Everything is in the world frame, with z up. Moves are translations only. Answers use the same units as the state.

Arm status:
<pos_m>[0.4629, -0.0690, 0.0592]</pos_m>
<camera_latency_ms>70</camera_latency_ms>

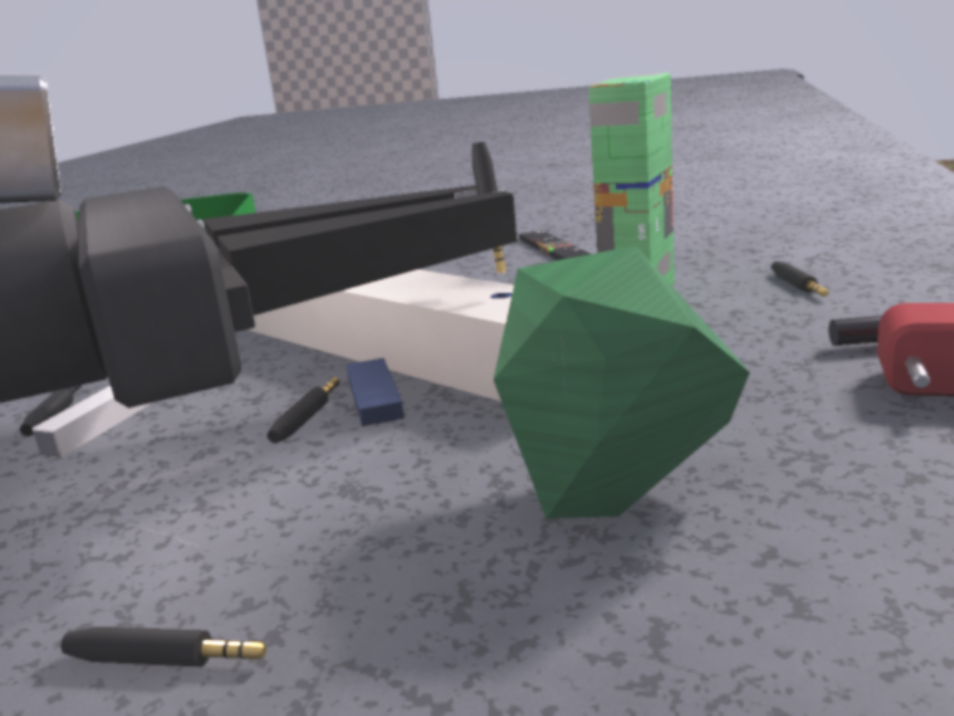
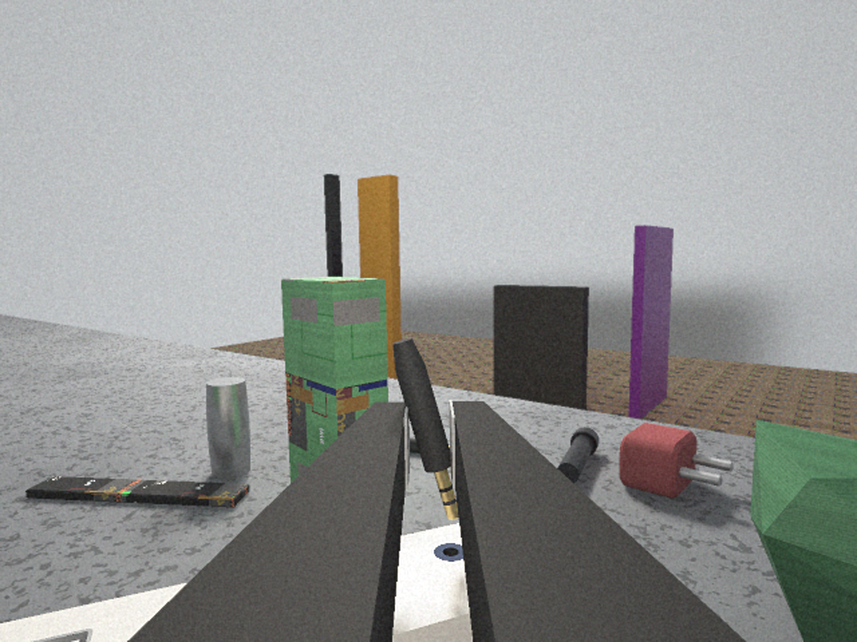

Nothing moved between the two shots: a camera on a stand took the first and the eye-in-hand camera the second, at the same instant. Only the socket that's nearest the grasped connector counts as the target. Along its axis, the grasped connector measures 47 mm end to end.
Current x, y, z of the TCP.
[0.4629, -0.0690, 0.0592]

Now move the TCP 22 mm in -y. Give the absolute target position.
[0.4629, -0.0910, 0.0592]

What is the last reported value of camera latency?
70 ms
